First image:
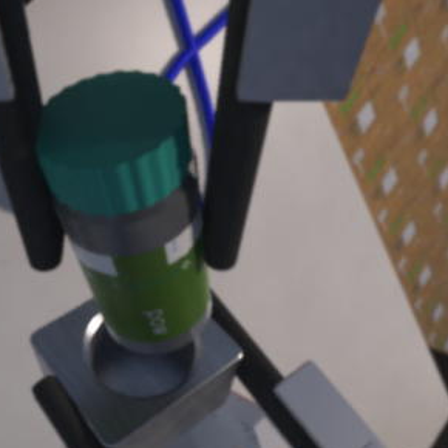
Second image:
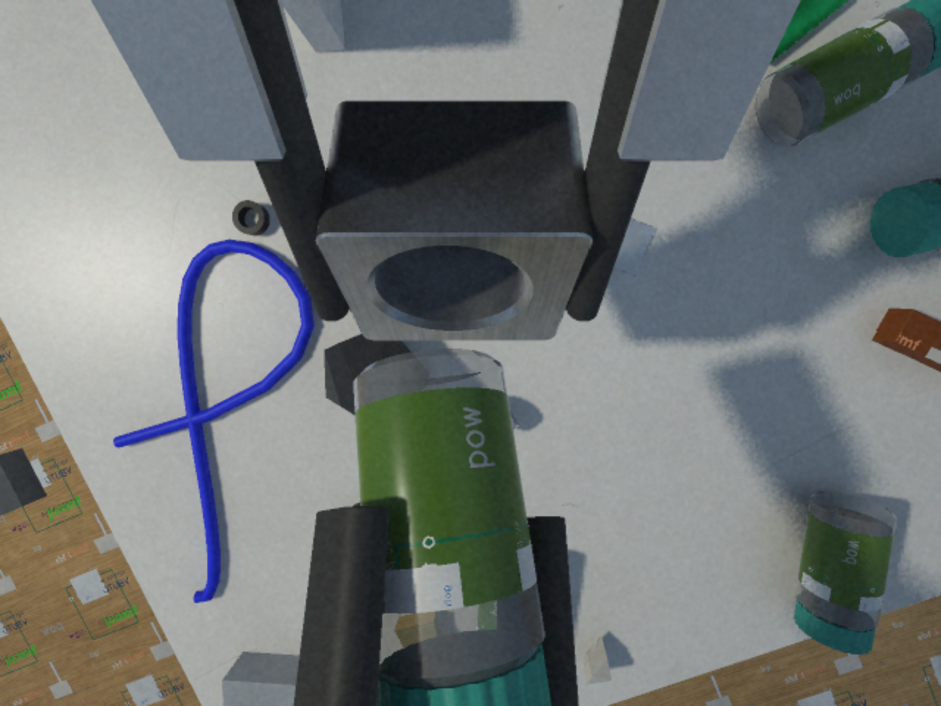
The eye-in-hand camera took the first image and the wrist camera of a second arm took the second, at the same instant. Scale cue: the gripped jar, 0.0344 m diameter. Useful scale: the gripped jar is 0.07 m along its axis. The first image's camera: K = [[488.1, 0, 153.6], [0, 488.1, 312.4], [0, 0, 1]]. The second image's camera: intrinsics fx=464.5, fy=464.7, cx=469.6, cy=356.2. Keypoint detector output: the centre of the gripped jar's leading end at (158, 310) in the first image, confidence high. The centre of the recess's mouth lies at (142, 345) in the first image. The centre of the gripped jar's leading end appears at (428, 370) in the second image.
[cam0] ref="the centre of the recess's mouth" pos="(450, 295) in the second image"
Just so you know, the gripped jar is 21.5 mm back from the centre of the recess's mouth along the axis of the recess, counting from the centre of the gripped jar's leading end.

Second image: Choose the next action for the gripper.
Tilt the gripped jar's back end 8° left and 5° towards the camera, pivoting on its leading end. Move the gripped jar 5 mm right and 2 mm away from the camera. Then slide it straight in.
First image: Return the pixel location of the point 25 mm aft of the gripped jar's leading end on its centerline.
(144, 259)
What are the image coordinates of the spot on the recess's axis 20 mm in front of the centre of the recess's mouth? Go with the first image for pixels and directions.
(141, 313)
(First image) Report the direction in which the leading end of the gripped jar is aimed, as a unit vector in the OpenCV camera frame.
[0.15, 0.56, 0.82]
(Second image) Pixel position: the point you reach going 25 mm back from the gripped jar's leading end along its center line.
(440, 480)
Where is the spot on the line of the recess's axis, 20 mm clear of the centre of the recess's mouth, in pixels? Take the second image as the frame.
(448, 368)
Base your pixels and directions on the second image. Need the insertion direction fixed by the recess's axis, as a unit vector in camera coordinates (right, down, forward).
[0.00, -0.92, 0.38]
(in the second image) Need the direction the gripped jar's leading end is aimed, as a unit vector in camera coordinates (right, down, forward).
[-0.13, -0.95, 0.28]
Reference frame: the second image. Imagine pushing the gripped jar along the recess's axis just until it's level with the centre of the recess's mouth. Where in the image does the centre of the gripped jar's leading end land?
(431, 289)
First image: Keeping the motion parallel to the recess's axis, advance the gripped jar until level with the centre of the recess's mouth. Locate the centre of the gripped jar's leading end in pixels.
(157, 344)
